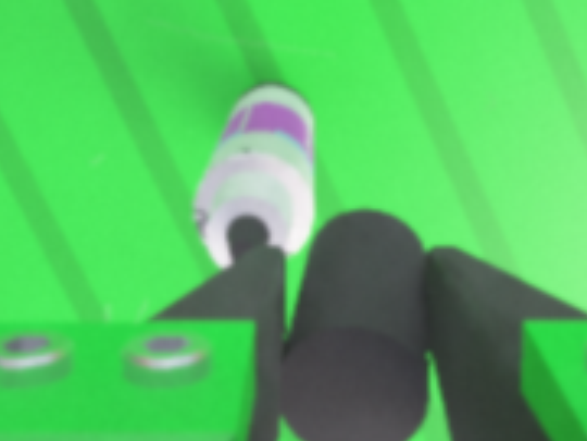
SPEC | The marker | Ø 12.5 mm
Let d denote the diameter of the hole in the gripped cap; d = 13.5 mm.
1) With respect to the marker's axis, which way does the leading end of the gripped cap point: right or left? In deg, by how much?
Right, 5°
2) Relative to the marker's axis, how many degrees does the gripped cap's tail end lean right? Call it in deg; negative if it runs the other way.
-5
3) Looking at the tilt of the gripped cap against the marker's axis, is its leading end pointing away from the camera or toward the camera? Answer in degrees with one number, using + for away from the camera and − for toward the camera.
-8
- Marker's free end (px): (243, 254)
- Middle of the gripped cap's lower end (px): (367, 263)
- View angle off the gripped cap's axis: 26°
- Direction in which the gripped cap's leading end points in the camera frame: [0.10, -0.31, 0.94]
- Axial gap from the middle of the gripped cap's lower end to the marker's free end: 2 mm
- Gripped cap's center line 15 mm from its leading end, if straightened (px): (373, 305)
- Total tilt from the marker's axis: 10°
